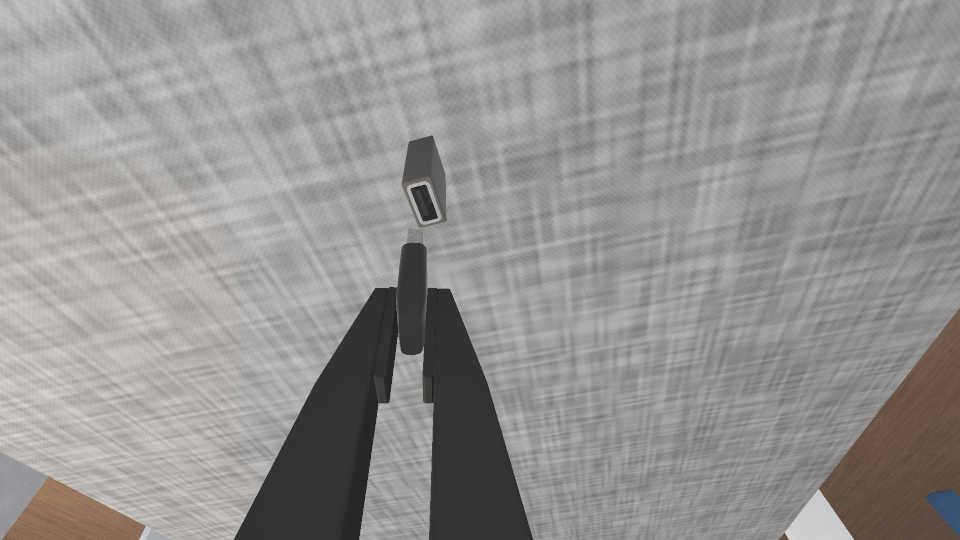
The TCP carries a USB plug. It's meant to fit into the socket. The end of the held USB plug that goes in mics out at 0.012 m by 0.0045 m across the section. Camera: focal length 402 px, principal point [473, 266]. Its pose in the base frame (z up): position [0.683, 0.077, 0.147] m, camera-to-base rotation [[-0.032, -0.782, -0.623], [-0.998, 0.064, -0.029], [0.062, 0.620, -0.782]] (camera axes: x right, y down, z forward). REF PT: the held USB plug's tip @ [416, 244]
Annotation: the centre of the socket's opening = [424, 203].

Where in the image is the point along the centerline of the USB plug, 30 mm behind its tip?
[412, 310]
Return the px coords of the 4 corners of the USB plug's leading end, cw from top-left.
[407, 228], [423, 228], [423, 260], [409, 260]
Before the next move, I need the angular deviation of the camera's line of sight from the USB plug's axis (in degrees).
33°
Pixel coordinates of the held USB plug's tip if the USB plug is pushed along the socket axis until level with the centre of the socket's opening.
[417, 227]
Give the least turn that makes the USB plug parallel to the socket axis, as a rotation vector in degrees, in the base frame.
[-1, -2, 0]
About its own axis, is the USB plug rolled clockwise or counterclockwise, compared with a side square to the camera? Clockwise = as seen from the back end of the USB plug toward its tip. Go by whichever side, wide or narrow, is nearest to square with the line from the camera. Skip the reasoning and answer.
Counterclockwise
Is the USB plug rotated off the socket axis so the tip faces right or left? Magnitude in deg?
Left, 1°
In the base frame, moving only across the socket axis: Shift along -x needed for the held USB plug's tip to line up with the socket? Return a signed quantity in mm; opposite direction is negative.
-8.7
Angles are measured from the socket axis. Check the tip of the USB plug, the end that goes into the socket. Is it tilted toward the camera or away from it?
Away from it
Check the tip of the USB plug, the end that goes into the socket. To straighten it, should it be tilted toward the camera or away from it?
Toward the camera
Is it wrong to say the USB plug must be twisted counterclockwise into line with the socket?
No
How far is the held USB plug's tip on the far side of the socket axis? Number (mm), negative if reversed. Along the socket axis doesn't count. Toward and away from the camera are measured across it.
9.1
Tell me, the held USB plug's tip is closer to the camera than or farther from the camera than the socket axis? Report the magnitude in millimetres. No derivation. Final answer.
Farther, 9.1 mm
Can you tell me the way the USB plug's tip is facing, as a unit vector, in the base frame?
[-0.03, 0.02, -1.00]
